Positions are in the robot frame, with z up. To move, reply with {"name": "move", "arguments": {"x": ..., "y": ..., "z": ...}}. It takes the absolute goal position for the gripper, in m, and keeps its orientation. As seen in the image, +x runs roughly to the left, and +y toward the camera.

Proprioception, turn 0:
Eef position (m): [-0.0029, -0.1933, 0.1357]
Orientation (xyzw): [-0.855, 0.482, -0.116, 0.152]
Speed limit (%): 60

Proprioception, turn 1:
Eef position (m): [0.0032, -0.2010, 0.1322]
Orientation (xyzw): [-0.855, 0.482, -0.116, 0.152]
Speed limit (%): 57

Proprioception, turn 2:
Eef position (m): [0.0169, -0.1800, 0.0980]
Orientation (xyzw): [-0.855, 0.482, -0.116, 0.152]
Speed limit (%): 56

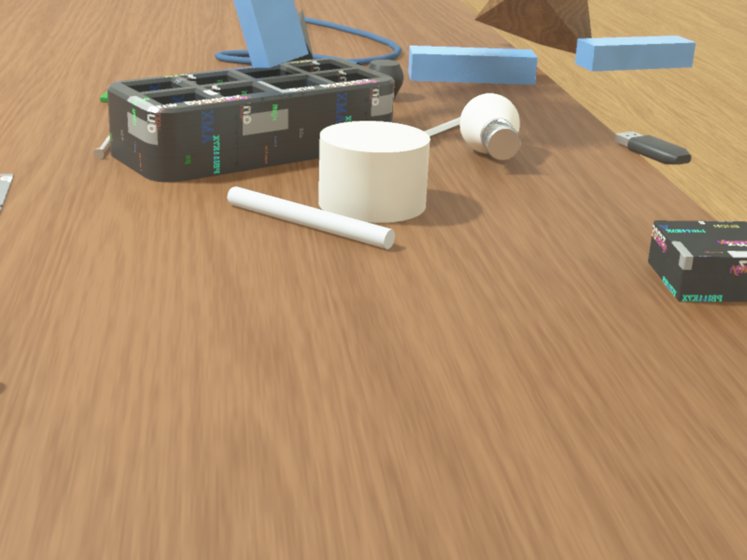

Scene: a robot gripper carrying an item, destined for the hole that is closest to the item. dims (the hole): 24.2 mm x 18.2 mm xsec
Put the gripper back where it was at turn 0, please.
{"name": "move", "arguments": {"x": -0.0029, "y": -0.1933, "z": 0.1357}}
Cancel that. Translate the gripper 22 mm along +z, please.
{"name": "move", "arguments": {"x": 0.0169, "y": -0.1800, "z": 0.1200}}
